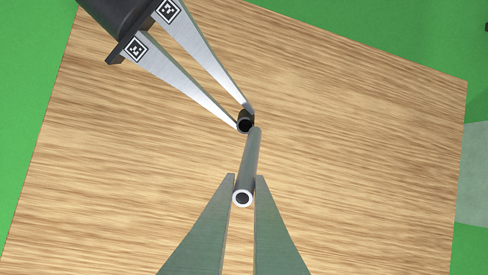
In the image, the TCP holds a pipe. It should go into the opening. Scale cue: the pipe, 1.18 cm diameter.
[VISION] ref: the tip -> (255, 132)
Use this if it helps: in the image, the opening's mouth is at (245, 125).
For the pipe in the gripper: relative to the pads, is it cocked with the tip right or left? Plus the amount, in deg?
Right, 3°
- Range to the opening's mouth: 28.6 cm

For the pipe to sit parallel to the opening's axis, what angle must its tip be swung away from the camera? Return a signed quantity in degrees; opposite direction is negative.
1

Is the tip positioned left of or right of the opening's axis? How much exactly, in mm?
Right, 9.2 mm

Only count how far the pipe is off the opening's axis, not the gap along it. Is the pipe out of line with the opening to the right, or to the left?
right

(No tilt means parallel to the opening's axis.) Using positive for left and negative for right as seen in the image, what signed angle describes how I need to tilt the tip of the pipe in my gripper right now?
3°

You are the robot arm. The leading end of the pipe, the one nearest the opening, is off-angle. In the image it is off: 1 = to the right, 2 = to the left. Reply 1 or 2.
1
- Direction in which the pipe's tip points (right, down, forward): [0.10, -0.34, 0.93]
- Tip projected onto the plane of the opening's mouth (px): (255, 128)
